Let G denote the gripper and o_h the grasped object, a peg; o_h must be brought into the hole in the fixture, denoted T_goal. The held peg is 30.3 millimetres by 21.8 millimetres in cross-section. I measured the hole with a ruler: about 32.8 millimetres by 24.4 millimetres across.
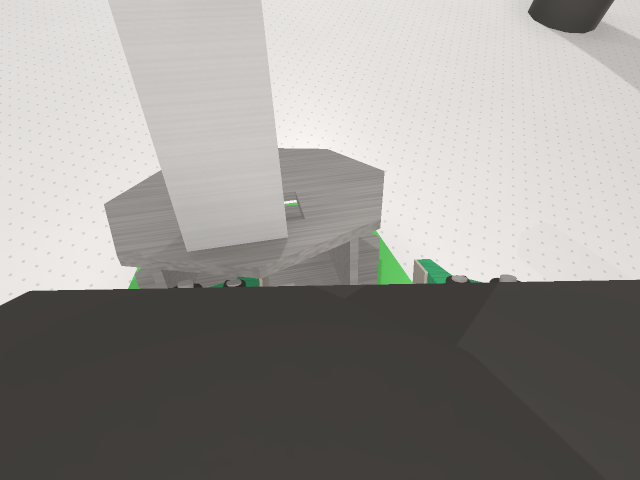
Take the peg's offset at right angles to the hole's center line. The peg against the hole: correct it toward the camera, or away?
away
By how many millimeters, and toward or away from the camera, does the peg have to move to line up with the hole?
13.2 mm away from the camera.
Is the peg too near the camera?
Yes
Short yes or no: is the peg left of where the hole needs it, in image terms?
Yes
